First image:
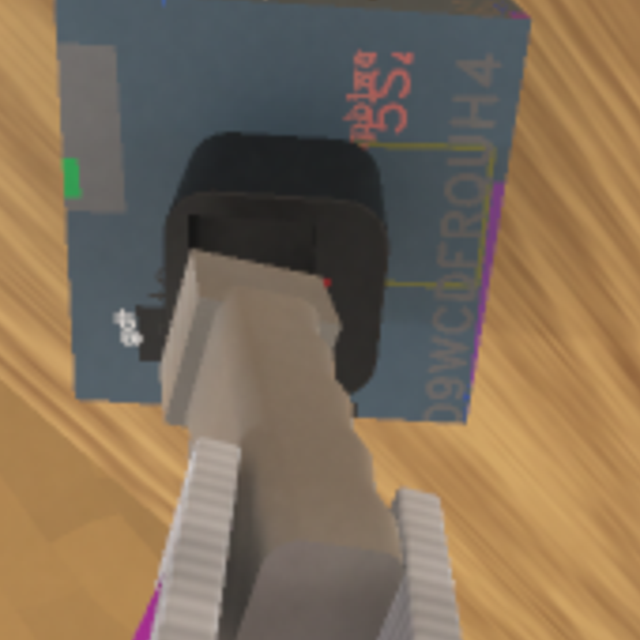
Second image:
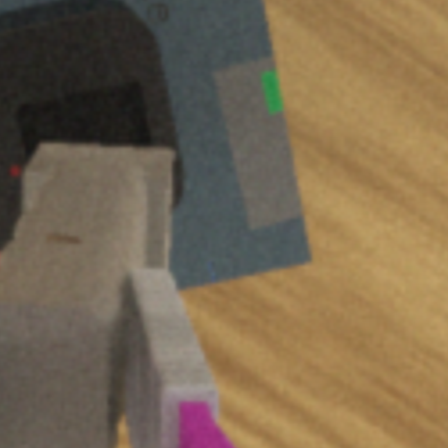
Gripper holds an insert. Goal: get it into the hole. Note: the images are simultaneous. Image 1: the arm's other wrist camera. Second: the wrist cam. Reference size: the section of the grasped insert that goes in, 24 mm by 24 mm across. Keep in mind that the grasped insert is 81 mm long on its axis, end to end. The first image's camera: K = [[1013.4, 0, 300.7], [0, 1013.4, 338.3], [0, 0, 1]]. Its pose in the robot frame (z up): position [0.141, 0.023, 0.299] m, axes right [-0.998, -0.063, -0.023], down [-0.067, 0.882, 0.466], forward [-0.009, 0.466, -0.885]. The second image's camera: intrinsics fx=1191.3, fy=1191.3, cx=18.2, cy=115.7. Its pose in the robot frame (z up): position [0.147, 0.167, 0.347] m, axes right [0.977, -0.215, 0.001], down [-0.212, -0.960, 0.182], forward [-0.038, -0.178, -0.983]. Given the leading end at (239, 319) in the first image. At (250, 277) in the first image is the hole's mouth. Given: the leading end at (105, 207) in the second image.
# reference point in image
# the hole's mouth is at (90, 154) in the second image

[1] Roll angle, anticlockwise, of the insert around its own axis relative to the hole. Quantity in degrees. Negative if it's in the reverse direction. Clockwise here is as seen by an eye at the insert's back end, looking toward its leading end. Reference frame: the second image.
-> -13
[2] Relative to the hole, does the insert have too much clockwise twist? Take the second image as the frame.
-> Yes.
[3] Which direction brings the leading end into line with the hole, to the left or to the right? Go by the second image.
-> left
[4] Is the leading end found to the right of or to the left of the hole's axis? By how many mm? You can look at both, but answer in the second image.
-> 1.3 mm right
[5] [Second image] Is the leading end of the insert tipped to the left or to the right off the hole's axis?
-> right
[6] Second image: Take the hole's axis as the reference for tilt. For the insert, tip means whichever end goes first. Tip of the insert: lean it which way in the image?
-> Left
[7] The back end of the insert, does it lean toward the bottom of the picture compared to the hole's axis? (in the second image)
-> yes
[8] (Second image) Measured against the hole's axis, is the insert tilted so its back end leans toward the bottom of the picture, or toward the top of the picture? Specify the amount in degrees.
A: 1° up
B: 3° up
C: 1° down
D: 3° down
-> D
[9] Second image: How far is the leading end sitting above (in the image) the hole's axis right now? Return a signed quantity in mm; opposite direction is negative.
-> -4.0
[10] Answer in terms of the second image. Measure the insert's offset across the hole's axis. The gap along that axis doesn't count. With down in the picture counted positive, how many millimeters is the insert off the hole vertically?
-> 4.0 mm
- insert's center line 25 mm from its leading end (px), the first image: (254, 388)
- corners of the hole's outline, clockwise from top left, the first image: (189, 214), (317, 223), (308, 336), (188, 328)
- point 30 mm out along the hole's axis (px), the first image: (239, 344)
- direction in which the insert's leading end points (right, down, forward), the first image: [-0.15, -0.46, 0.87]
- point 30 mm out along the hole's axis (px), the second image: (99, 189)
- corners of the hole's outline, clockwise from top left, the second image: (15, 107), (138, 80), (163, 200), (42, 226)
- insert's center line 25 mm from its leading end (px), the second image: (90, 252)
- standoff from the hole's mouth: 28.0 mm
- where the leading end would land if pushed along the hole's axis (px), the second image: (96, 172)
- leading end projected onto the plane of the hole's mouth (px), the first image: (249, 258)
